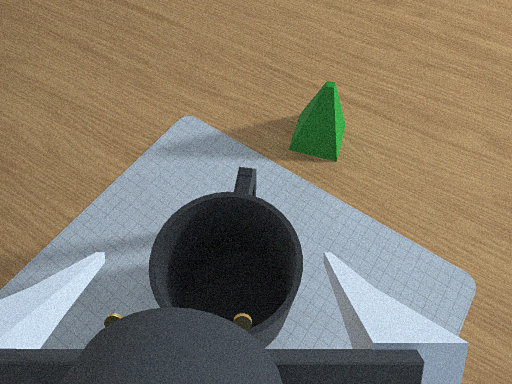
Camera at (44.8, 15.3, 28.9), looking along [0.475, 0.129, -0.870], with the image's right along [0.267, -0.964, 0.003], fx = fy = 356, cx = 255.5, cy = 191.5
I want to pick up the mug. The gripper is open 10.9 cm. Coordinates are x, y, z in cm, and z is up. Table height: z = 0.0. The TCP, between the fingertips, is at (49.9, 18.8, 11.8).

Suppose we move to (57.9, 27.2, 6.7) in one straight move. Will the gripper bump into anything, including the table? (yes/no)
yes
